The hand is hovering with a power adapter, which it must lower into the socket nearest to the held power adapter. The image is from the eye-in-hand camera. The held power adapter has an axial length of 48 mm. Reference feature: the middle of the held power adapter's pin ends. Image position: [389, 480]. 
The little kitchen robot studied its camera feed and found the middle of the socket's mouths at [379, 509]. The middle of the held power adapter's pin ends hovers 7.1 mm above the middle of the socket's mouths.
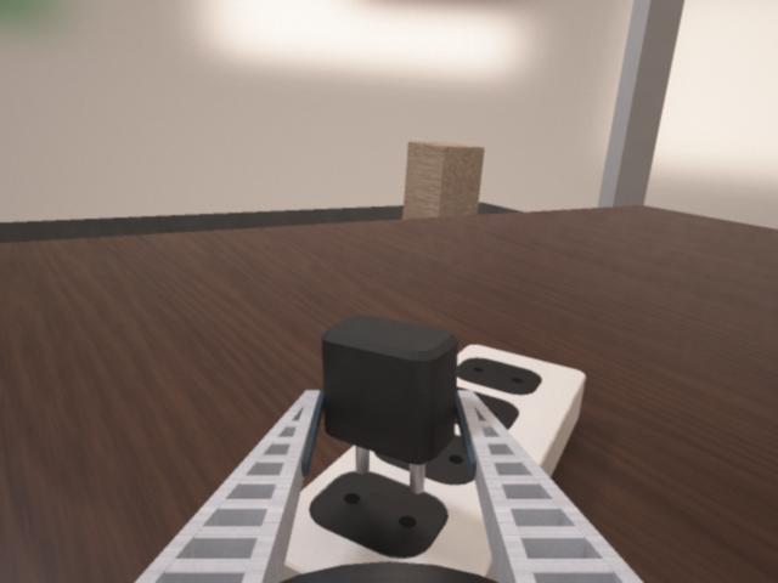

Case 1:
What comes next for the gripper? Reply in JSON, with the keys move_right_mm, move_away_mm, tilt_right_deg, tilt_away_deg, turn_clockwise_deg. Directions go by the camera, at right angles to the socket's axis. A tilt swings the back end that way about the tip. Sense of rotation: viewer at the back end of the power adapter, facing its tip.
{"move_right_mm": -2.4, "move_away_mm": -4.6, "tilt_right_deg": 4, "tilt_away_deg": -1, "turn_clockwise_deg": -2}
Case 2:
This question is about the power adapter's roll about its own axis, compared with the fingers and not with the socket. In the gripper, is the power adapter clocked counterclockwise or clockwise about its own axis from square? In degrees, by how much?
Clockwise, 31°
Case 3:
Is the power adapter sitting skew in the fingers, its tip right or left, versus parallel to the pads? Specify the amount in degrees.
0°
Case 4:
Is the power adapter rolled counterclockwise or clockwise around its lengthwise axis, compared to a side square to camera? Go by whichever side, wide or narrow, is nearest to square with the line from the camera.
Clockwise
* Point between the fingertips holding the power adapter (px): [388, 396]
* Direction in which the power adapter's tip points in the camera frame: [0.00, 0.96, 0.27]
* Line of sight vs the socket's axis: 52°
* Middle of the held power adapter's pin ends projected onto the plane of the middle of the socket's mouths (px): [387, 500]
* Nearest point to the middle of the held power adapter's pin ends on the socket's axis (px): [380, 489]
